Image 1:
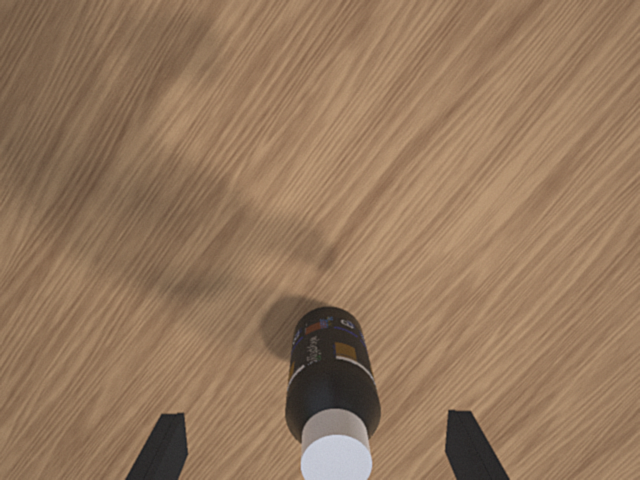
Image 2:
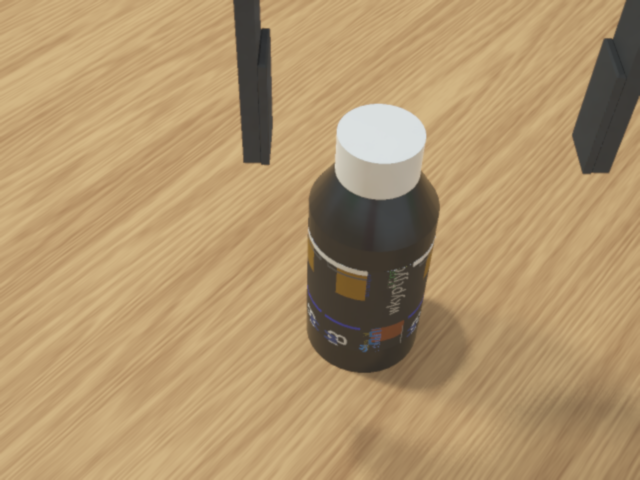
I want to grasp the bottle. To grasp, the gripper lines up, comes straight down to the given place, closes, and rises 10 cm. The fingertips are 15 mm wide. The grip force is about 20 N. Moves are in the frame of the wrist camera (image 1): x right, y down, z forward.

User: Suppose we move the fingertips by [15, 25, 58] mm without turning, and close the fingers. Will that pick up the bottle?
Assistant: Yes.

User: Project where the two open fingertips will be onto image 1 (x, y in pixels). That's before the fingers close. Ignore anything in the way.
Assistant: [262, 427] and [439, 425]

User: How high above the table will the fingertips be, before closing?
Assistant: 82 mm

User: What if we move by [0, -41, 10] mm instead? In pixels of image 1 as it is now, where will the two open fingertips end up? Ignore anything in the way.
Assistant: [196, 294] and [436, 292]

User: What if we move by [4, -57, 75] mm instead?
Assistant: [245, 244] and [407, 243]
